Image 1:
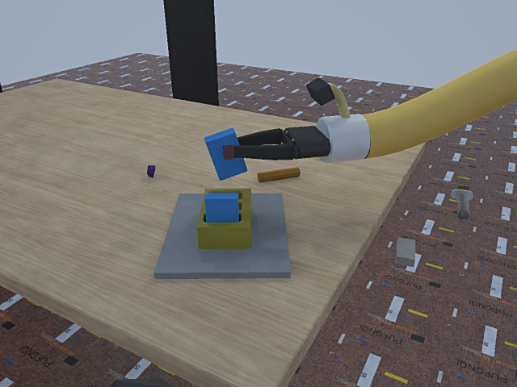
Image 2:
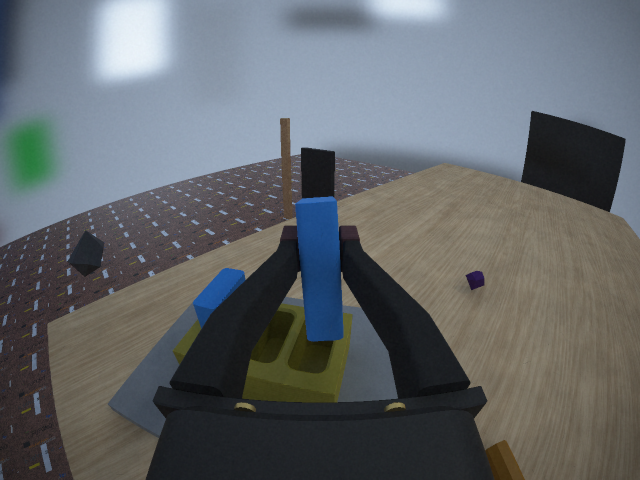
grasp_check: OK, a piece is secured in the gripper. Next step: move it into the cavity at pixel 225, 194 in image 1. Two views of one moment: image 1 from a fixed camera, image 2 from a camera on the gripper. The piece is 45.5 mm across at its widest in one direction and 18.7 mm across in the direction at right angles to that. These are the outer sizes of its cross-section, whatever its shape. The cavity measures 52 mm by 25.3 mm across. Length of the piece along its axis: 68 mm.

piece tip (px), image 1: (232, 173)
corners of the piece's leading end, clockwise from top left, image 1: (217, 175), (245, 165), (248, 171), (219, 181)
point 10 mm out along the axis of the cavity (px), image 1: (225, 189)
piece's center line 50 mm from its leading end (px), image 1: (223, 145)
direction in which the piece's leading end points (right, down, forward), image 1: [0.25, 0.78, 0.57]
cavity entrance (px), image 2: (314, 340)
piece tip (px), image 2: (325, 320)
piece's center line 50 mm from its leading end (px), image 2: (319, 234)
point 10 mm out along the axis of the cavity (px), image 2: (314, 330)
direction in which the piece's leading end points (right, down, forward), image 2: [0.07, 0.98, 0.19]
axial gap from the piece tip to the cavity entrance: 32.3 mm
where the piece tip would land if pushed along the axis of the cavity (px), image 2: (324, 356)
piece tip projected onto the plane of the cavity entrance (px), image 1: (233, 191)
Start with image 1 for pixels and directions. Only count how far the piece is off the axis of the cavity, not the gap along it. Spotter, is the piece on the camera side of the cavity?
No
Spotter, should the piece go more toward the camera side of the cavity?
Yes
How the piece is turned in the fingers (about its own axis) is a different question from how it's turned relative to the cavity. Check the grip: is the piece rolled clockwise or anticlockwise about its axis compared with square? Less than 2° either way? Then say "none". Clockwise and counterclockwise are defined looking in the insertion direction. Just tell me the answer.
none
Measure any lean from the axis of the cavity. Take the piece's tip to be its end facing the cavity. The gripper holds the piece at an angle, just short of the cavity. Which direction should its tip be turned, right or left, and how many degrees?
Left, 15 degrees
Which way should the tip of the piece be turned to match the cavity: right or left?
Left
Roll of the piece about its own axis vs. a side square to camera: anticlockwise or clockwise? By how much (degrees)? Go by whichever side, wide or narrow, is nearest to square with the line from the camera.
anticlockwise, 1°
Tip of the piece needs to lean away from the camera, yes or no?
No
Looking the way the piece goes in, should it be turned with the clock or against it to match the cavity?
With it
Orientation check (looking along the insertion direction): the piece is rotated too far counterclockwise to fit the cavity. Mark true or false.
True
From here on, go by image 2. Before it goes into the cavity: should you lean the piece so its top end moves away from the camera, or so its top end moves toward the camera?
toward
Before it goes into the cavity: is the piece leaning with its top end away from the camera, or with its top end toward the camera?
away
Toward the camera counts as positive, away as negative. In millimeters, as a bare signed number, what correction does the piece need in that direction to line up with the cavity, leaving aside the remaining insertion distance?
-13.9
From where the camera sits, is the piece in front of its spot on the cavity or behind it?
in front
